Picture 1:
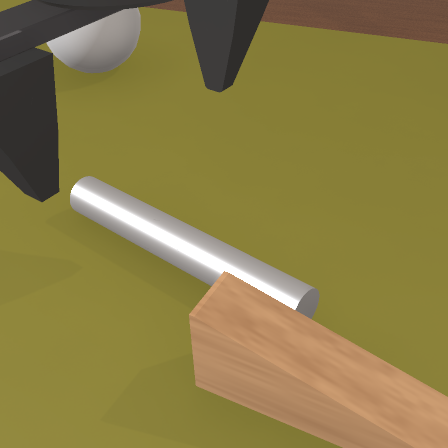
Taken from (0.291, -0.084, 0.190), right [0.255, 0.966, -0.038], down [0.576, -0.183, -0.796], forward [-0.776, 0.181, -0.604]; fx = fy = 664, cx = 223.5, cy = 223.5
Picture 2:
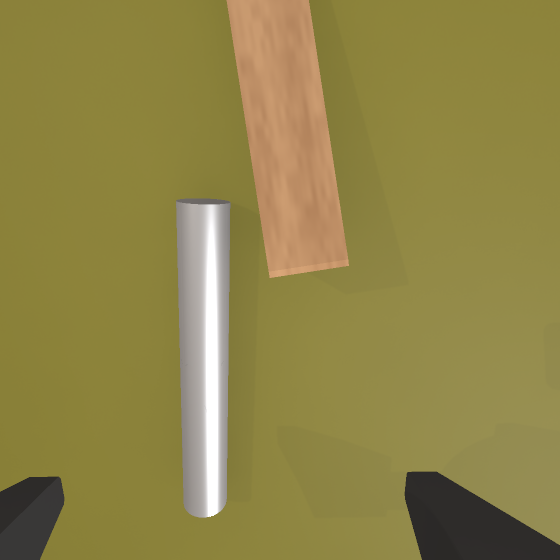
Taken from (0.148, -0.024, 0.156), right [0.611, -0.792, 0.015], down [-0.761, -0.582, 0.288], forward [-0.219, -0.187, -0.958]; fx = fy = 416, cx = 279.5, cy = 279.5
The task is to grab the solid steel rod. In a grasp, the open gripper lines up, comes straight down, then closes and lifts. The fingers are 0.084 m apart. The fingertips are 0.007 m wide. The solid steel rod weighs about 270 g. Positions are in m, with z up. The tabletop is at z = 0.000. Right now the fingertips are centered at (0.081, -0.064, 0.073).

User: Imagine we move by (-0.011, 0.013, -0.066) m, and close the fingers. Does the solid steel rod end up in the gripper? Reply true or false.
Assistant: true

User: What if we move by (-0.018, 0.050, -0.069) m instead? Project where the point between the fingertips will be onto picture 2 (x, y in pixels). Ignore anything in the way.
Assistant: (120, 319)

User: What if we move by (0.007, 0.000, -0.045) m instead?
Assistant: (259, 372)
